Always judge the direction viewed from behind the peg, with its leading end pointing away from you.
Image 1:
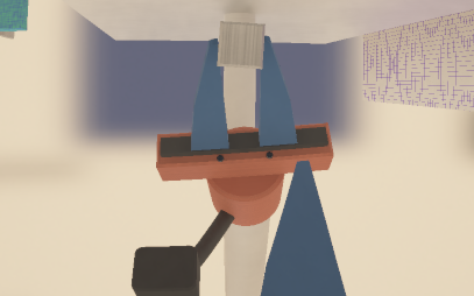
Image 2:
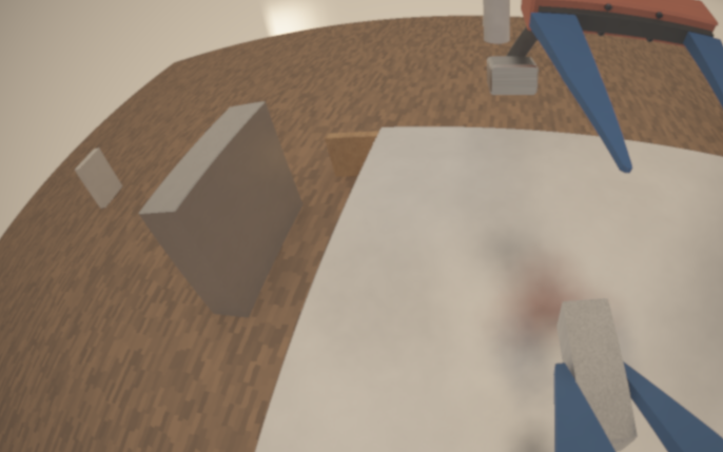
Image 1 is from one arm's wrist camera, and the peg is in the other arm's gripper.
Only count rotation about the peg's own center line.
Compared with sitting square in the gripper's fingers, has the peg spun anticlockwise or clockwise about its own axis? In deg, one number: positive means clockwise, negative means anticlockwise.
-8

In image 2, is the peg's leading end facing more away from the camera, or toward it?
Away
